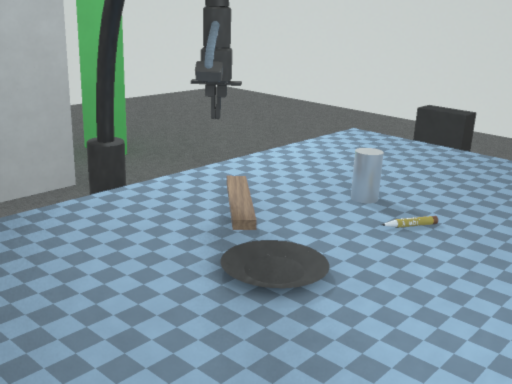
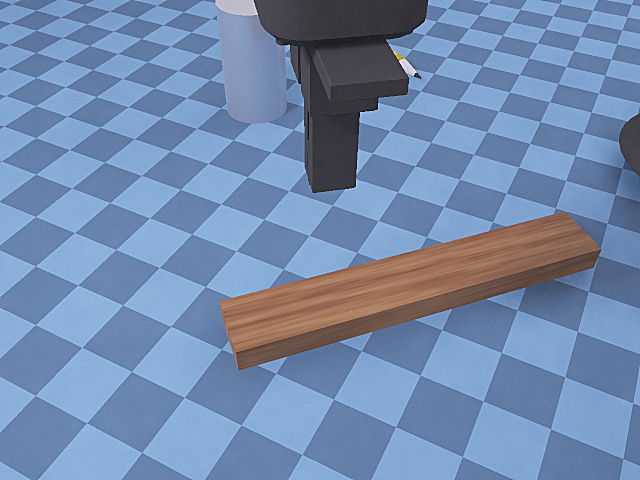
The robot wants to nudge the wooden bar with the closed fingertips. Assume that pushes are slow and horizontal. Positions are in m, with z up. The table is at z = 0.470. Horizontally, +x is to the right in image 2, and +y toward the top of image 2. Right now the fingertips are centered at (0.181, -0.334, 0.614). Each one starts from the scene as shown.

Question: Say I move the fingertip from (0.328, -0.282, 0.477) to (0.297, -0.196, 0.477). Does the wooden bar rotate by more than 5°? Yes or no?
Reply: Yes

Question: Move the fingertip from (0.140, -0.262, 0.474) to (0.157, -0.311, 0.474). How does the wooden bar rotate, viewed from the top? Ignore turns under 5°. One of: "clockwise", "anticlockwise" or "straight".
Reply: anticlockwise

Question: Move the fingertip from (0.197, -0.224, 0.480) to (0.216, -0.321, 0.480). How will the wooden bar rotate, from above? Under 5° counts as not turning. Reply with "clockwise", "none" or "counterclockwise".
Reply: counterclockwise
